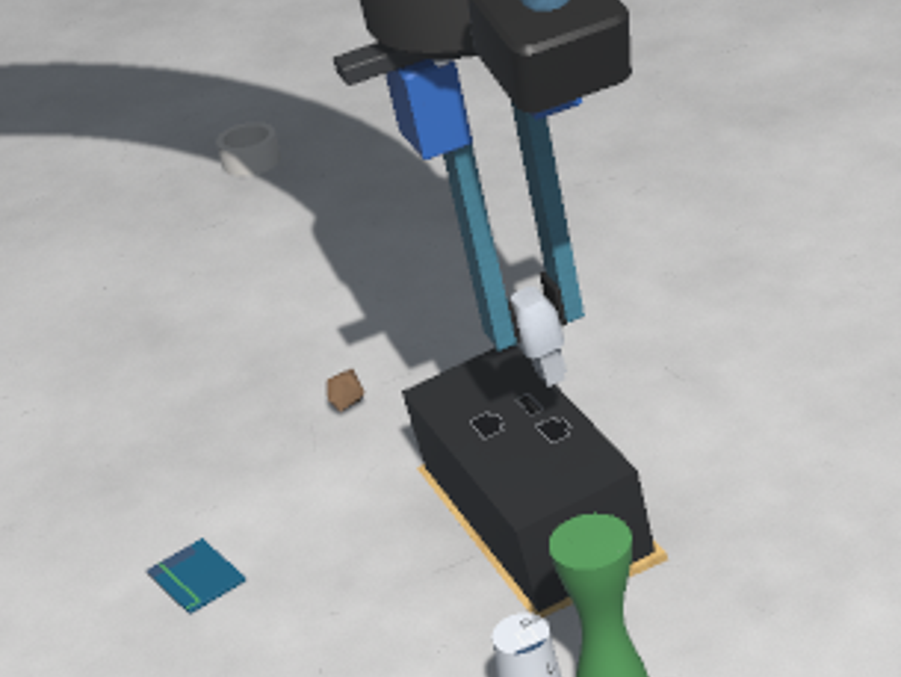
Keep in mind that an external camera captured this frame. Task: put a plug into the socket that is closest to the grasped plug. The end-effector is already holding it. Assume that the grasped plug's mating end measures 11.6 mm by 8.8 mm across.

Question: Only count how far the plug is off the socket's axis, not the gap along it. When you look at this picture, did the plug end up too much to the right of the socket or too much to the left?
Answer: right

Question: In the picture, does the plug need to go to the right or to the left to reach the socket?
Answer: It needs to go to the left.

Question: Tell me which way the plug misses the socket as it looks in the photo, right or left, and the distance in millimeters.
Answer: Right, 3.8 millimeters
